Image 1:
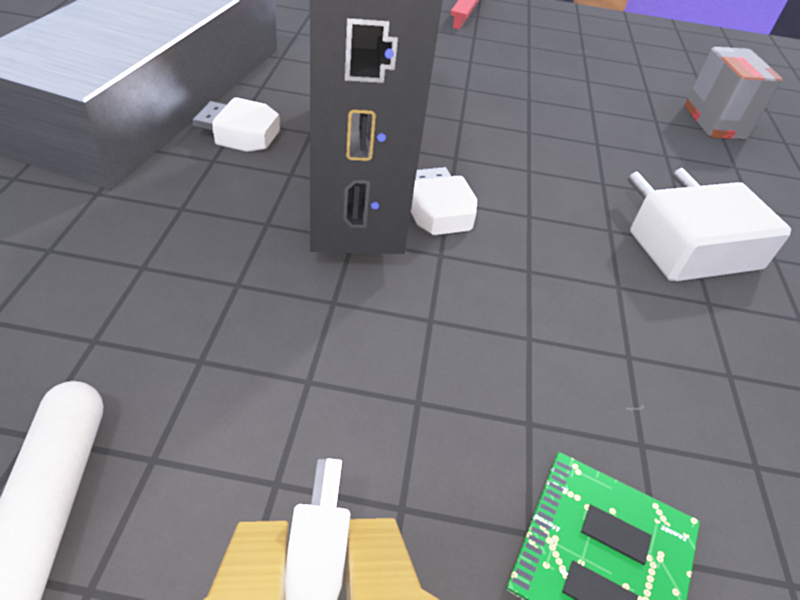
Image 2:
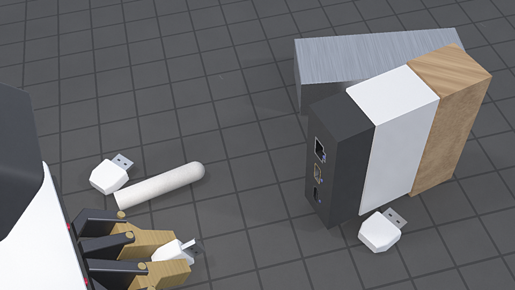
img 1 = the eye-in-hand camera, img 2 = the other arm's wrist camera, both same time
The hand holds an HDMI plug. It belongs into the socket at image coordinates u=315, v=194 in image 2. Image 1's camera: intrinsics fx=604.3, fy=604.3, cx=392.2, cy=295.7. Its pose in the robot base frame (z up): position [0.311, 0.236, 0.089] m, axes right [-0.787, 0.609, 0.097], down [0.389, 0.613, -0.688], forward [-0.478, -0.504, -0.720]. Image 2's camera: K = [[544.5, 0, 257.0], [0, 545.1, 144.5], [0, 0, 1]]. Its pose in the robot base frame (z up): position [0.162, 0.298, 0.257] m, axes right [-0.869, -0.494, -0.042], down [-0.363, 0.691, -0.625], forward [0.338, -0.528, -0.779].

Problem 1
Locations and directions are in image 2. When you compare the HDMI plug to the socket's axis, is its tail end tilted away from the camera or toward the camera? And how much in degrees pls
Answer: Away, 20°

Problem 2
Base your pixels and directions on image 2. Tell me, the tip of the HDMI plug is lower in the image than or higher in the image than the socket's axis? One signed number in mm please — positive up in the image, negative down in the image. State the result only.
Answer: 1.9

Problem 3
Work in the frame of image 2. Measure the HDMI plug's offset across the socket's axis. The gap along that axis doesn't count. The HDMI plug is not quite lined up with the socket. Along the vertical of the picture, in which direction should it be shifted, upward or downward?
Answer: Downward

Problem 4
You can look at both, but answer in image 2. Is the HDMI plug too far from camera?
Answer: Yes

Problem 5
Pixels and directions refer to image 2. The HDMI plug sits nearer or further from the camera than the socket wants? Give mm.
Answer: Further, 10.4 mm.

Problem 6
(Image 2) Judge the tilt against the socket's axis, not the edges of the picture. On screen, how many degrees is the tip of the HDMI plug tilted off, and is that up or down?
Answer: 3°, up

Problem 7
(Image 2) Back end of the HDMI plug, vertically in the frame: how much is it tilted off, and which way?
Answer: 3°, down
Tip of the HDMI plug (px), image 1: [329, 464]
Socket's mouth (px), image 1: [356, 204]
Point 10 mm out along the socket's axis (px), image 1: [357, 228]
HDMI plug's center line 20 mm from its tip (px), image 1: [314, 574]
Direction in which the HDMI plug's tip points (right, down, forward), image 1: [0.09, -0.90, 0.43]
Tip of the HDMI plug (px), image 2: [199, 244]
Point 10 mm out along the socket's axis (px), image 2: [301, 201]
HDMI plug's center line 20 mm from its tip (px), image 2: [169, 259]
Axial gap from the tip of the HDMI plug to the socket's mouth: 73.1 mm
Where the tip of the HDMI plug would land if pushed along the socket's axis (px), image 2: [309, 193]
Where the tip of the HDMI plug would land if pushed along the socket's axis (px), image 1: [330, 226]

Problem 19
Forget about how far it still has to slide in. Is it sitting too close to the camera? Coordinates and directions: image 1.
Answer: No

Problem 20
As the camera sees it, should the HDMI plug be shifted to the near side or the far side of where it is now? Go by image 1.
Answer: the near side
